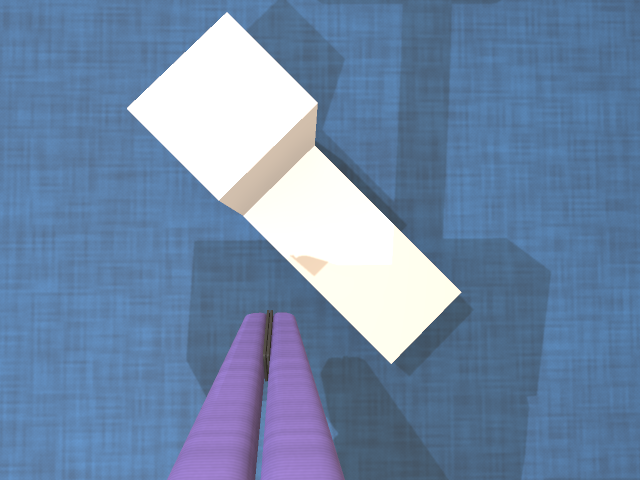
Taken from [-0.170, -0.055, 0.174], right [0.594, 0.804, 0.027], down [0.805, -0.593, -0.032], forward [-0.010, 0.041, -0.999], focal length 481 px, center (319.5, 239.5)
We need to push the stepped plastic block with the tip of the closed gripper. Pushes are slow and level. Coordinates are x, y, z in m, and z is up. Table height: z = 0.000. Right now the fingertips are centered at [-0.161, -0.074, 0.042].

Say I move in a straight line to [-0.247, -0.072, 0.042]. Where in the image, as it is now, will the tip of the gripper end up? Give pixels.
[90, 67]

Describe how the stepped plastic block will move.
It slides along with almost no turn.

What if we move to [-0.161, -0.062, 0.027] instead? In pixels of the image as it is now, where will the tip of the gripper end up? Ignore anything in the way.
[306, 293]
